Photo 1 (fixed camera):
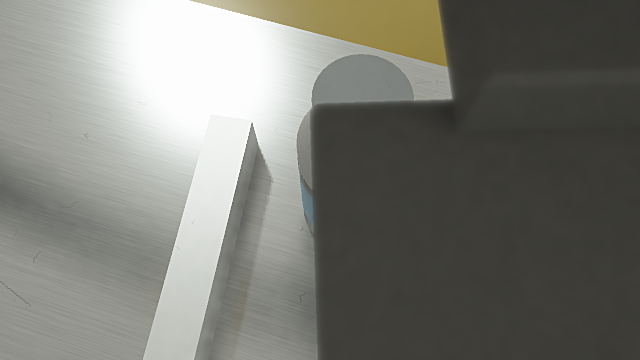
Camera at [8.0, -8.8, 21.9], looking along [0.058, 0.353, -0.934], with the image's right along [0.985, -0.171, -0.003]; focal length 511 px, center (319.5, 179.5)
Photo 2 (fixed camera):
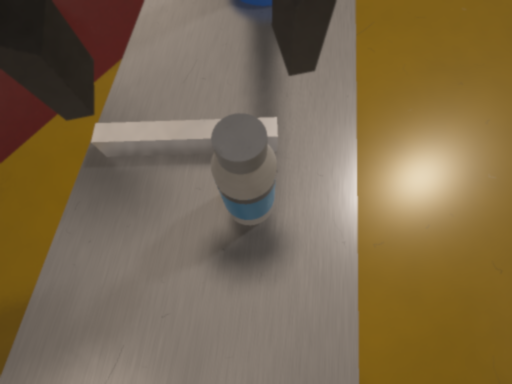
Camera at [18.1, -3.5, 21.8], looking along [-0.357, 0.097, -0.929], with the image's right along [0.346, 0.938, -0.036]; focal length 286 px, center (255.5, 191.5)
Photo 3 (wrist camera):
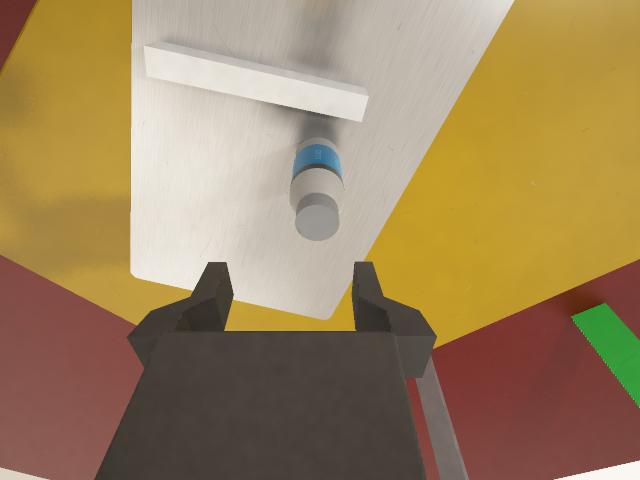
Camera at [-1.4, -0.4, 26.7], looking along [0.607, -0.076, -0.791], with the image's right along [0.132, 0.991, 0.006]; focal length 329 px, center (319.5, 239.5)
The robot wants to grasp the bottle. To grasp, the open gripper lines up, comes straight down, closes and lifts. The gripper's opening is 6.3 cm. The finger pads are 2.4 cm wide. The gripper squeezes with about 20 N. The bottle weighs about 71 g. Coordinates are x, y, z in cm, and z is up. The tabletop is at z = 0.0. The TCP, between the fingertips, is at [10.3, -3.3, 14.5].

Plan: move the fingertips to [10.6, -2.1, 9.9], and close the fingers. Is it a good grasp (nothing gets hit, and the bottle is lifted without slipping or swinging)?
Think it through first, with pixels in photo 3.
Open fingertips: [265, 229] and [365, 229]
Their height above the table: 9.9 cm
Way in: clear.
Between the pads: nothing. They close 0.2 cm short of it.
Answer: No.
